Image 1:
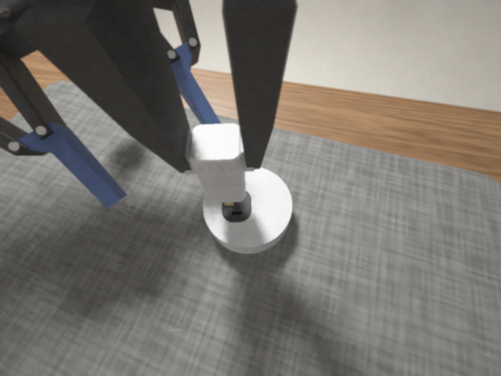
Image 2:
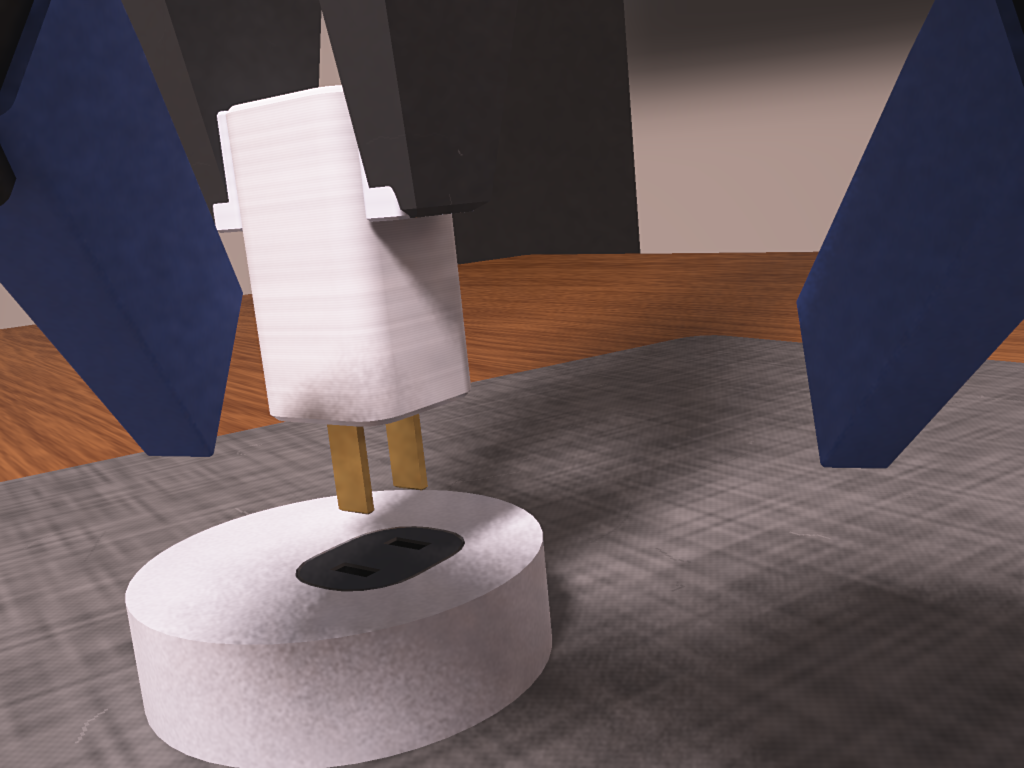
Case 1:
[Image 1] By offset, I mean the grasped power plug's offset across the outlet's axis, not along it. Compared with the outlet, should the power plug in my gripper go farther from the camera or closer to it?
It should go closer to the camera.

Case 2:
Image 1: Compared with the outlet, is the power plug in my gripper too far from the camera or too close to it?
It's too far from the camera.

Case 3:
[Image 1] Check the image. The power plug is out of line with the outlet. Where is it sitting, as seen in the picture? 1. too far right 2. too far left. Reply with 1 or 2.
2

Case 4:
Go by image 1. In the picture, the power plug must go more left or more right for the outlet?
More right
